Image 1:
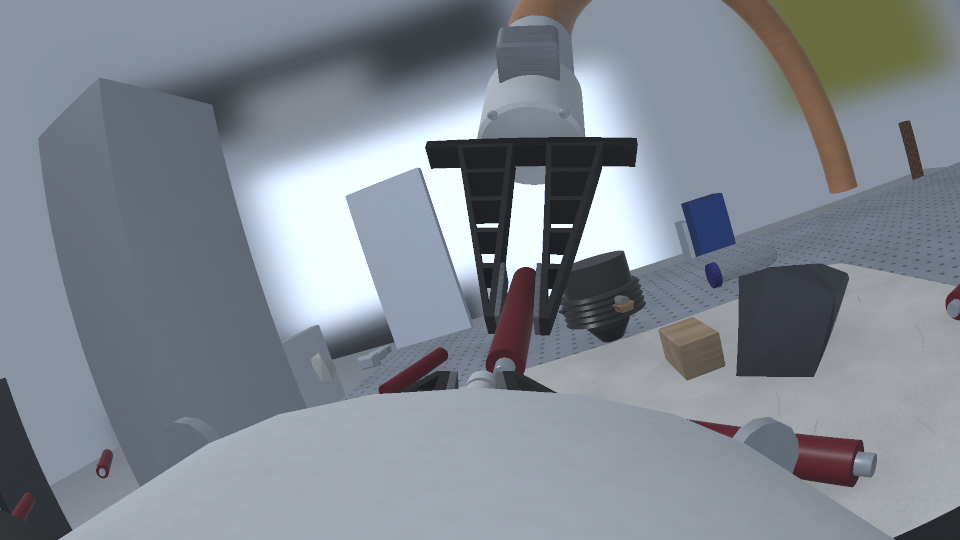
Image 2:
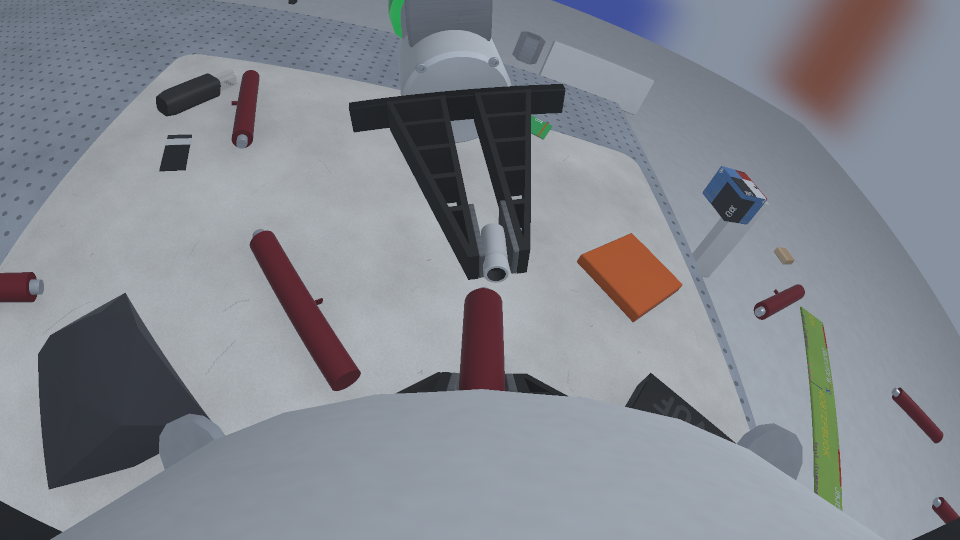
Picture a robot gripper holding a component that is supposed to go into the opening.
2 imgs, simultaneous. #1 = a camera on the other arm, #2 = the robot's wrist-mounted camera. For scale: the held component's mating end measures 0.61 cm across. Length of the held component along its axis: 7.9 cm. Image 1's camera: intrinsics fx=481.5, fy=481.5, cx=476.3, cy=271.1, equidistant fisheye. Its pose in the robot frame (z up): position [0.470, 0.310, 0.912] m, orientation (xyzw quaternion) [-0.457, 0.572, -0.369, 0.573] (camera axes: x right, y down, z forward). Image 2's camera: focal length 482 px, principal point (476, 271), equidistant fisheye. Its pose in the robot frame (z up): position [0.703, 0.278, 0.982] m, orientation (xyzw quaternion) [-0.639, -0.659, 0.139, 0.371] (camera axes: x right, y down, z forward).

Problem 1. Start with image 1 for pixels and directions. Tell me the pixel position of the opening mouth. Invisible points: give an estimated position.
(483, 384)
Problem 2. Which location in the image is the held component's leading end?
(503, 374)
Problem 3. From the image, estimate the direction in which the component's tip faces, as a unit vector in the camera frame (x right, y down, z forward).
[-0.18, 0.33, -0.93]
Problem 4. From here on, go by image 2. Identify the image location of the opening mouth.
(496, 274)
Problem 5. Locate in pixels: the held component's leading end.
(483, 294)
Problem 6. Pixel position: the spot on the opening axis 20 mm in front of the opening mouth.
(500, 320)
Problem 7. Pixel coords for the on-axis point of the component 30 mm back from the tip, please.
(482, 359)
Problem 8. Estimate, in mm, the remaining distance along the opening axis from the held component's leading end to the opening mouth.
8.6 mm
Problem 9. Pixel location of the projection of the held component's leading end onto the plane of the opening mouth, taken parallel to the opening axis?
(482, 275)
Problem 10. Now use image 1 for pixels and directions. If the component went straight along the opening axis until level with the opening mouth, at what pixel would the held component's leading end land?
(500, 386)
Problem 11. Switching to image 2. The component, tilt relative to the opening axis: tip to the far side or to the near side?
far side
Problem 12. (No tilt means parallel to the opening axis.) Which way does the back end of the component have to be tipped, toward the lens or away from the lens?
Away from the lens
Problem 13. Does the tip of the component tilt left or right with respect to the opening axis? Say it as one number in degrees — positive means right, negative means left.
2
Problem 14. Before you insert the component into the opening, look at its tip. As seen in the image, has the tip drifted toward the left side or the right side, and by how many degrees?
The right side, 2 degrees
